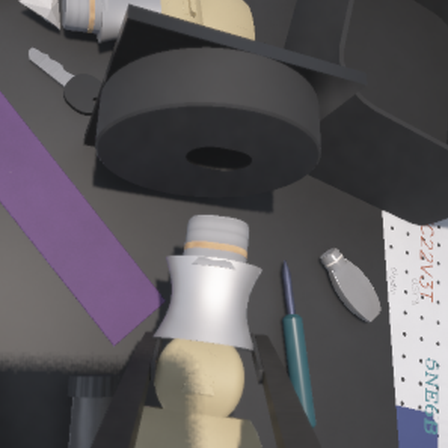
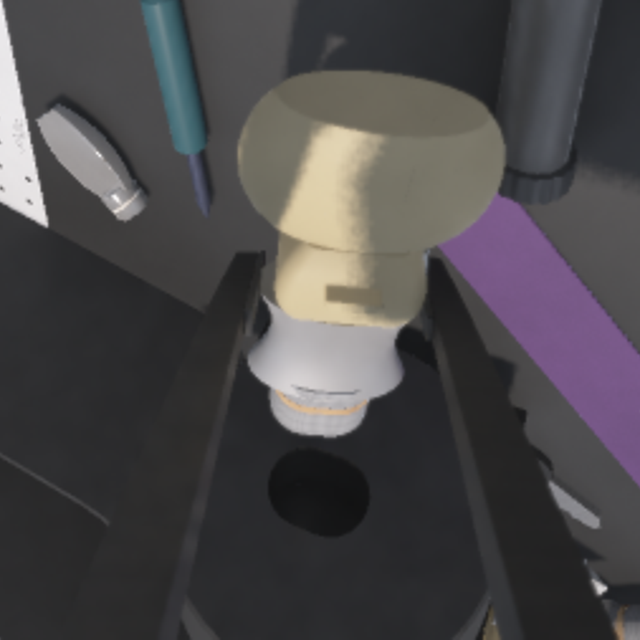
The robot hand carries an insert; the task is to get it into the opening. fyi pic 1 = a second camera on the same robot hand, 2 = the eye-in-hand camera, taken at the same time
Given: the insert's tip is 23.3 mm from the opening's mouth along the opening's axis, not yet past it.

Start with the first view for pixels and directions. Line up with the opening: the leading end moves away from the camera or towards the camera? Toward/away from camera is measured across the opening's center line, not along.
Towards
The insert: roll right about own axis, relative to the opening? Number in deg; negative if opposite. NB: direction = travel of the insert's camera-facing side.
-20
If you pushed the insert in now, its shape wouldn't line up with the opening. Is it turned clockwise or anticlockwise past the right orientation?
It's turned anticlockwise past it.
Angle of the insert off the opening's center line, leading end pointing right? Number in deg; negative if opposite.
6
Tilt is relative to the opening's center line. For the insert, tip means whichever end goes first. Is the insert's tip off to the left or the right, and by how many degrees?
The right, 6°
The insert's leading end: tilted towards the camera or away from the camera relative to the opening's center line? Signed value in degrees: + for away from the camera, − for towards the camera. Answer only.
4
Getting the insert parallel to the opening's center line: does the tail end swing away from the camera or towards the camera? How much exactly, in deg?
4° away
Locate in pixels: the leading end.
[219, 223]
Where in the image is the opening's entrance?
[219, 159]
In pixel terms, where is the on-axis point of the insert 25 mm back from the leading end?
[211, 286]
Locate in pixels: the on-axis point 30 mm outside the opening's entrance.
[217, 233]
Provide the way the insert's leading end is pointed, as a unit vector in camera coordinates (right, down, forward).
[0.13, -0.92, 0.38]
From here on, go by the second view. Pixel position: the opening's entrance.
[318, 489]
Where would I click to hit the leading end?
[317, 400]
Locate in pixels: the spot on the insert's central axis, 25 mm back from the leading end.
[330, 343]
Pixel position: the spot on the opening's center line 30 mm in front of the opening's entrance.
[321, 422]
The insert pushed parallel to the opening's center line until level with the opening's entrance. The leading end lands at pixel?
[316, 452]
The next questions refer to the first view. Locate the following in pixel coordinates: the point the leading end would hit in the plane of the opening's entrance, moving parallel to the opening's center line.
[220, 168]
